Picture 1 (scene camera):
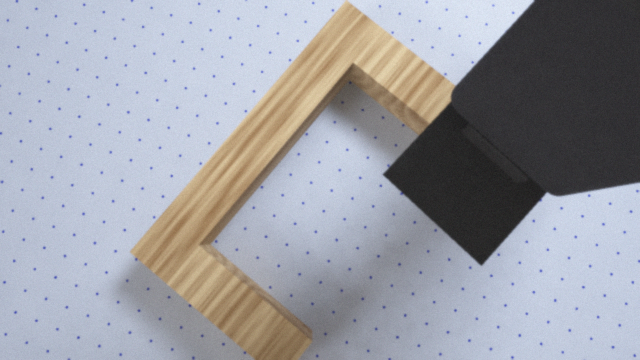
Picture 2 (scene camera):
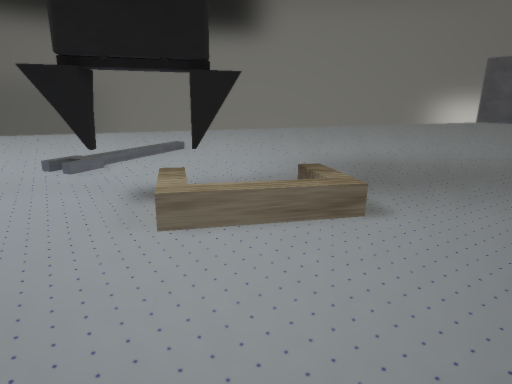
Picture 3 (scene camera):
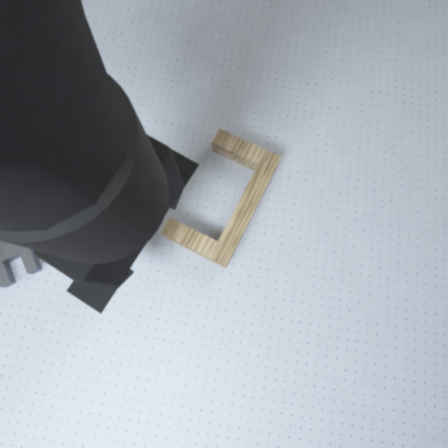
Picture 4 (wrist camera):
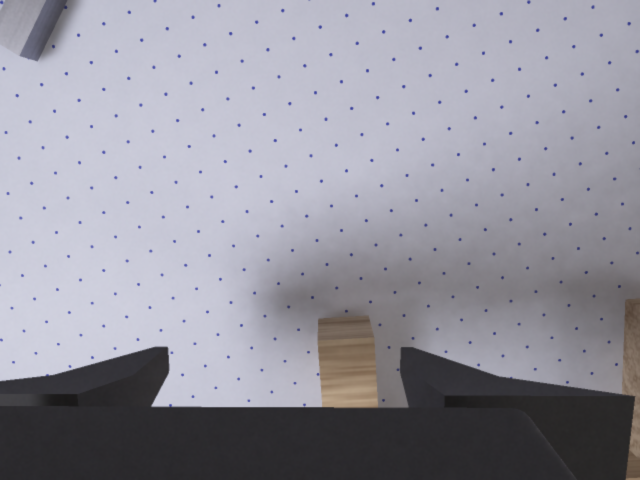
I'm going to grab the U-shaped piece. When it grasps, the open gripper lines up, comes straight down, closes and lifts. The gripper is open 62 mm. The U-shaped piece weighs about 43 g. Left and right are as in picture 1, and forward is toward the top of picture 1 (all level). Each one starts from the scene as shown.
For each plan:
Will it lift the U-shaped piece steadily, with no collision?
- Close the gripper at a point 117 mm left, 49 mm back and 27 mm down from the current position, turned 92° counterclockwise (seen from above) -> No.
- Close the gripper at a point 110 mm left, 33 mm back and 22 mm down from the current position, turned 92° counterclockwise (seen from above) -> Yes.
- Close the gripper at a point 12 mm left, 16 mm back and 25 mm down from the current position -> Yes.
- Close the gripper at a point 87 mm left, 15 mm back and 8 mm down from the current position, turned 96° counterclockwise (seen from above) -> No.
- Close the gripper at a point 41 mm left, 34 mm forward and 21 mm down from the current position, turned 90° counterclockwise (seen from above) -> No.
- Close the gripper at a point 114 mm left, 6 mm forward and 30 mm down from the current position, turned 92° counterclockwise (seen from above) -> No.
